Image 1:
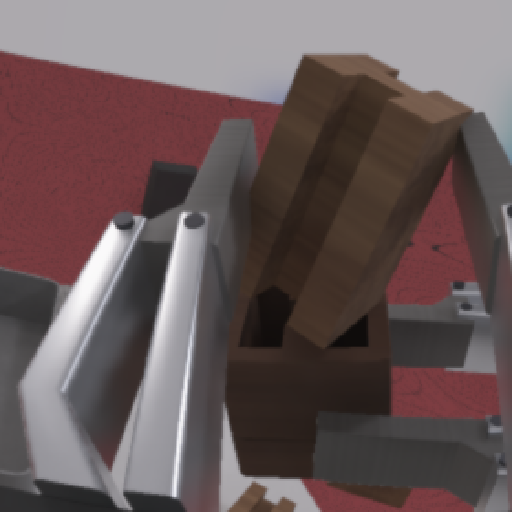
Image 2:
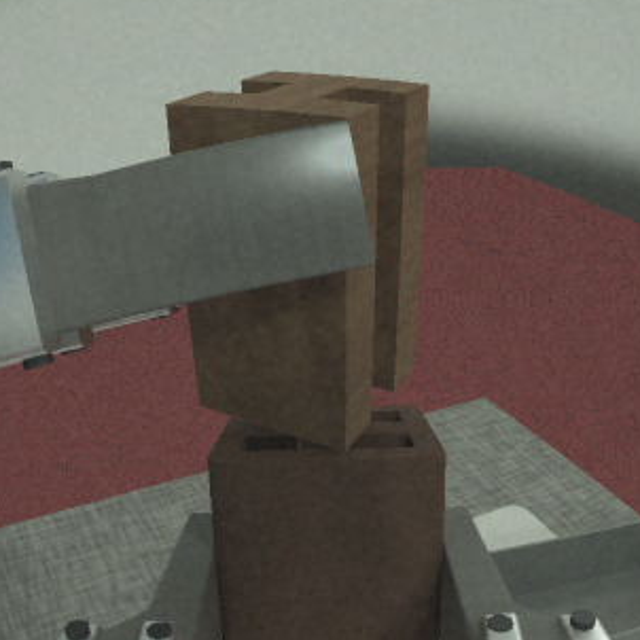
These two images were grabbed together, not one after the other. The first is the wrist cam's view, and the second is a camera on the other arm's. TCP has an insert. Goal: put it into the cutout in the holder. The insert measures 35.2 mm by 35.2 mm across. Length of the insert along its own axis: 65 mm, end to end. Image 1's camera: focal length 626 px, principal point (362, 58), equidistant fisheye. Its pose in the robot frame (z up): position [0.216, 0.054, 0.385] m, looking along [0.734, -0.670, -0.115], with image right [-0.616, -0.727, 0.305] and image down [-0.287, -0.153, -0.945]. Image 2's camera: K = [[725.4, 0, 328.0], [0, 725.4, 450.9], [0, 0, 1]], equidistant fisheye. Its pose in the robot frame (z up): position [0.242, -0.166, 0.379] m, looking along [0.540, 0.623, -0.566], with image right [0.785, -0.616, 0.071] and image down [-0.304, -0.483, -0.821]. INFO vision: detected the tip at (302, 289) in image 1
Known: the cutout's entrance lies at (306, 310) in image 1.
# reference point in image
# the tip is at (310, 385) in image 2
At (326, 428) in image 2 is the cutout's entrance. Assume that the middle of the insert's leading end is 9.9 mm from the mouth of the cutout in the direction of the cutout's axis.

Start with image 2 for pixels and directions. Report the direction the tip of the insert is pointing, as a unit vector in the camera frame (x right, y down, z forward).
[0.01, 0.78, 0.63]

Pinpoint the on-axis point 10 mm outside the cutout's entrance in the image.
(325, 384)

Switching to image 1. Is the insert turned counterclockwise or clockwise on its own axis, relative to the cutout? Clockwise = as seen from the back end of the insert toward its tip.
clockwise

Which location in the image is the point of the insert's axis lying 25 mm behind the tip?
(334, 218)

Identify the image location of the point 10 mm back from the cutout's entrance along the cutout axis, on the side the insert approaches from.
(304, 283)

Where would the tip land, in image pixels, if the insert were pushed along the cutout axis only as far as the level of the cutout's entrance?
(304, 317)

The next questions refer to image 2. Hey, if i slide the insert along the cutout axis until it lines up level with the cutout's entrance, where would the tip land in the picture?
(311, 428)

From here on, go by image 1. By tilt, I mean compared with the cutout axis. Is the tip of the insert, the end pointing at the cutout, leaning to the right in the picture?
No

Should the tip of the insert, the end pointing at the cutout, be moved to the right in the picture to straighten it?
Yes

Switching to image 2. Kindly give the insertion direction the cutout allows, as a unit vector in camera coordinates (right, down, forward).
[0.02, 0.96, 0.26]

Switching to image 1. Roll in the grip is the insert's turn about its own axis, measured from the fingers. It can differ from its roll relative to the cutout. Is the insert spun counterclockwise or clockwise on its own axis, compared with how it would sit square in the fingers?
clockwise

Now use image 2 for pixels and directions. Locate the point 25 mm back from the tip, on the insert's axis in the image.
(307, 284)

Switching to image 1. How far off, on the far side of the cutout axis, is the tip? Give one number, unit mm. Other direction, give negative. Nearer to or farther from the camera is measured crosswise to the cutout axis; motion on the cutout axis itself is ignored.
-3.3

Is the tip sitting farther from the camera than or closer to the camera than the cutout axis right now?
closer
